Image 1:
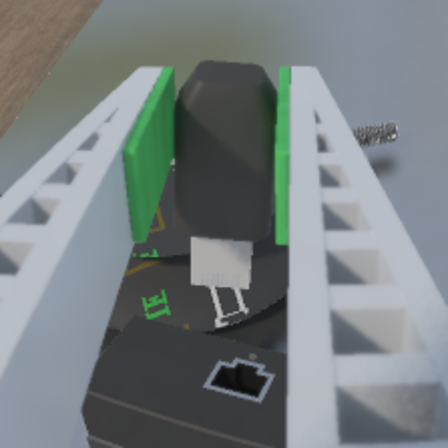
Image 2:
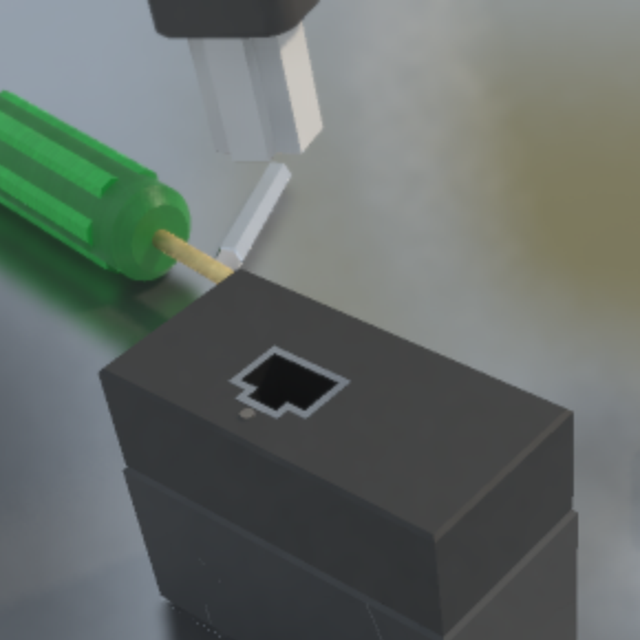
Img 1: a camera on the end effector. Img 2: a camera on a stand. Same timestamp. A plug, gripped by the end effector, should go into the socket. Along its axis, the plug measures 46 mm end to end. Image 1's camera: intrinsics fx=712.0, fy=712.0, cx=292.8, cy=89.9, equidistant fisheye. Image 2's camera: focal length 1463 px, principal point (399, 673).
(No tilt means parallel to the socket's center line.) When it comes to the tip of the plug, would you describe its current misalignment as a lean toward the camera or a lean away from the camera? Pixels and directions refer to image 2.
Toward
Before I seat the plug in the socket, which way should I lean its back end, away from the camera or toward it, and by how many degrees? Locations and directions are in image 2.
Toward the camera, by 6 degrees.
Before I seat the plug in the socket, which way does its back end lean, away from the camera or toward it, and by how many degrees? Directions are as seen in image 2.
Away from the camera, by 6 degrees.
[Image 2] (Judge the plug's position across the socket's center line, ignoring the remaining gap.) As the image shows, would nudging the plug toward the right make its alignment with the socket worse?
Yes
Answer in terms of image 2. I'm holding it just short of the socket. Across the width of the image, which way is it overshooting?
To the right.
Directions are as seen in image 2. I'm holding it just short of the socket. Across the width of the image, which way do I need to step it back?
To the left.
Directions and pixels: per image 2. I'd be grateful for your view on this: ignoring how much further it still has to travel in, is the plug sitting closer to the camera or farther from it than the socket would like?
farther
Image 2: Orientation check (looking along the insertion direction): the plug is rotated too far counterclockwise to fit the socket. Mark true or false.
True
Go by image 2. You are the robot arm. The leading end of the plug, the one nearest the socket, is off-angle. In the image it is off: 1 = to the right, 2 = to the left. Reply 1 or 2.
1
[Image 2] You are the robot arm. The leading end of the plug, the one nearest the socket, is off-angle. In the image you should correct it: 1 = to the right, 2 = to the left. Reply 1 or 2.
2
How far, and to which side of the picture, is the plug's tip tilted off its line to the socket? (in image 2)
3° to the right
